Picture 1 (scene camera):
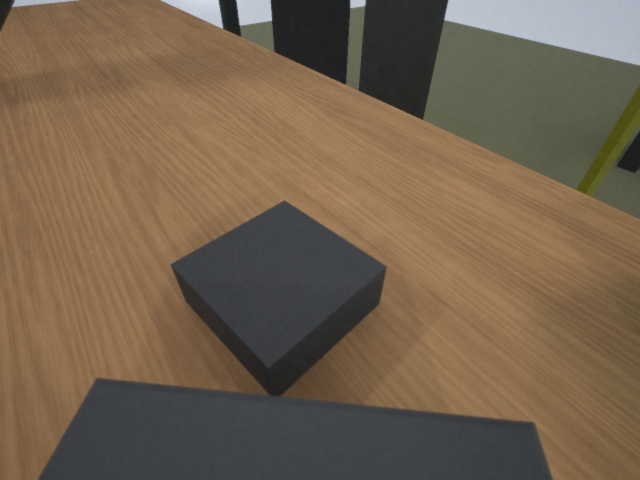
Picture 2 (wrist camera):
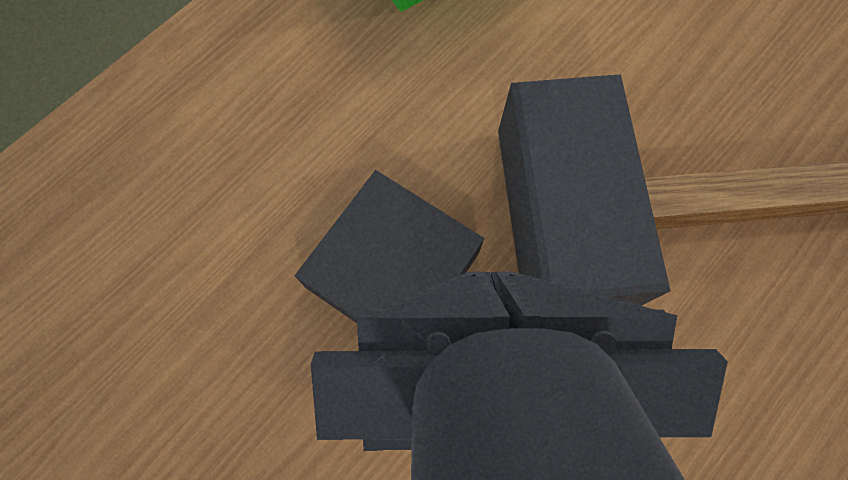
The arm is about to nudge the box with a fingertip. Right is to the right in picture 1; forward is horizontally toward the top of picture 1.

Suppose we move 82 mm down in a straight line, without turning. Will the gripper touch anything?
No.
